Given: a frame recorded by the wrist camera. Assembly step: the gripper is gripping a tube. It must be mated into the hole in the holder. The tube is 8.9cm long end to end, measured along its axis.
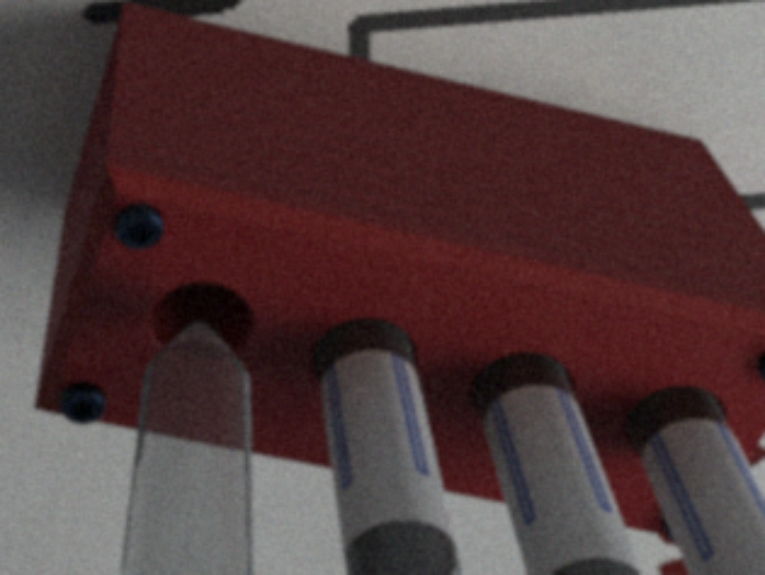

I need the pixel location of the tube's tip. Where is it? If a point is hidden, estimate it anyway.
(199, 333)

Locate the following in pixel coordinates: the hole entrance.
(201, 324)

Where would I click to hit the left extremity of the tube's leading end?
(186, 333)

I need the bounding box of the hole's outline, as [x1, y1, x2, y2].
[151, 285, 251, 362]

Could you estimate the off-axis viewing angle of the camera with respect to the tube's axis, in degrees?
32 degrees

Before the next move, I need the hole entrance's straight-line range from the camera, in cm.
15.0 cm

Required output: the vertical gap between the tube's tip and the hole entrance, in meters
0.0050 m

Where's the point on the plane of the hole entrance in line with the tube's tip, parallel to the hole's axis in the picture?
(198, 302)

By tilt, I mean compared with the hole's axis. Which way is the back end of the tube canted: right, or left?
It's canted left.

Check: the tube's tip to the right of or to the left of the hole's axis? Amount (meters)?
Left, 0.0003 m

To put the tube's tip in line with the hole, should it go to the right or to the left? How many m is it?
Right, 0.0003 m

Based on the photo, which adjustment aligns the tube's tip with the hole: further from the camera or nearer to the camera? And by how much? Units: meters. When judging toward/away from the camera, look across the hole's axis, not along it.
Further, 0.0035 m

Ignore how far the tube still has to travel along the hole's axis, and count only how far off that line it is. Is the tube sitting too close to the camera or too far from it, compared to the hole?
Too close

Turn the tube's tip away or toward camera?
toward

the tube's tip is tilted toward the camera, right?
no

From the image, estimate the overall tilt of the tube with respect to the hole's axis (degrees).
13 degrees

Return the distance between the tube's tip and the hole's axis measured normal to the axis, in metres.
0.0035 m
